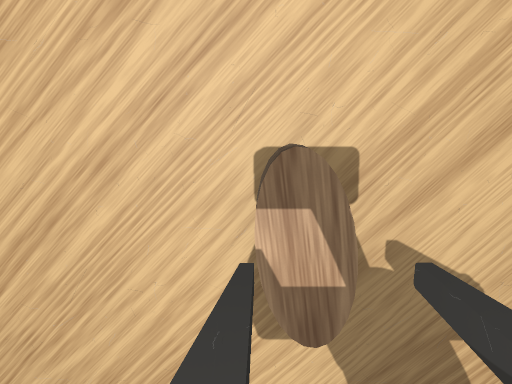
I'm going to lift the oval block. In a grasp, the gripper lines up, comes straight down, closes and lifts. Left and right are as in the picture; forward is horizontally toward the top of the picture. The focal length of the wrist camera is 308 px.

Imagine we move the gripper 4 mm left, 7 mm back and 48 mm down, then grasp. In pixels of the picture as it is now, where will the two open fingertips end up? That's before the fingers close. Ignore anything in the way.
[249, 247] and [368, 247]

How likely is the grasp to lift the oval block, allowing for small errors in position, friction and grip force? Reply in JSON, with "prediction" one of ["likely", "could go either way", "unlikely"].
{"prediction": "likely"}

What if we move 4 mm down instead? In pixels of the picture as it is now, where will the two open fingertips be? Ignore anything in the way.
[254, 269] and [410, 269]
